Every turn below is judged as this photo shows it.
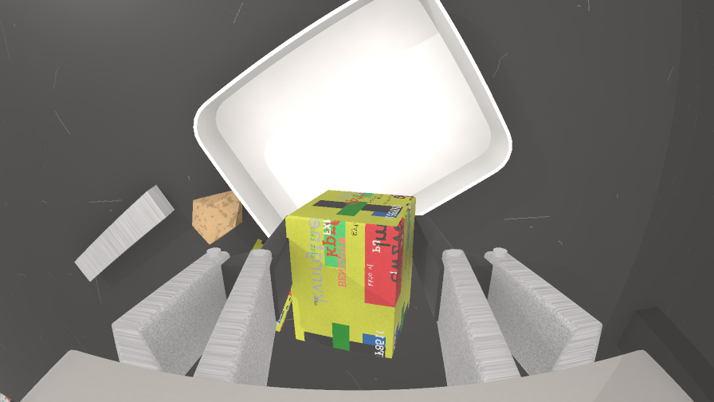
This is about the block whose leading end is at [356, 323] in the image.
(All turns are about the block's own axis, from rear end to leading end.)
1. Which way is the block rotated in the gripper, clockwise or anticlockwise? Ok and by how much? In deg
17.0 deg clockwise
